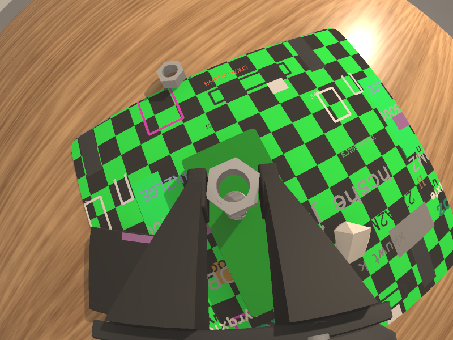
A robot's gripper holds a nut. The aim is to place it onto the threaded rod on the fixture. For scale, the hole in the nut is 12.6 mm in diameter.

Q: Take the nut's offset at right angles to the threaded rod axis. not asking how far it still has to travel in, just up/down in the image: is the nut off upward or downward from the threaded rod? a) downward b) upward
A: b
